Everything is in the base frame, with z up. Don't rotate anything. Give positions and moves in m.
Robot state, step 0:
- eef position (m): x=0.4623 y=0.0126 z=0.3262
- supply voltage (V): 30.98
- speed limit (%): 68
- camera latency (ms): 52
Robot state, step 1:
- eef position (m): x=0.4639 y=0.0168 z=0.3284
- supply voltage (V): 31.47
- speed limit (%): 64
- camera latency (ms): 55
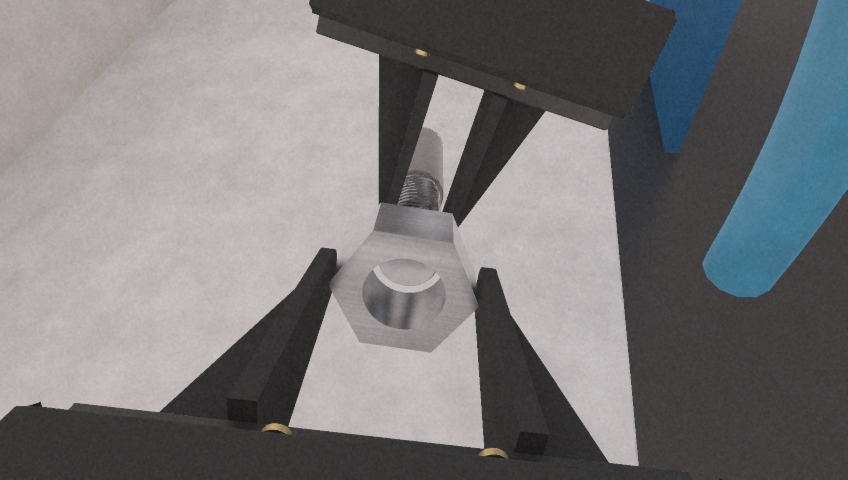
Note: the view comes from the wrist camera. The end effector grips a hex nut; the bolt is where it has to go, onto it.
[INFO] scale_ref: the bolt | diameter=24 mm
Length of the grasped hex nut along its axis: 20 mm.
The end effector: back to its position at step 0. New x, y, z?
x=0.4623 y=0.0126 z=0.3262
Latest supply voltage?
31.47 V
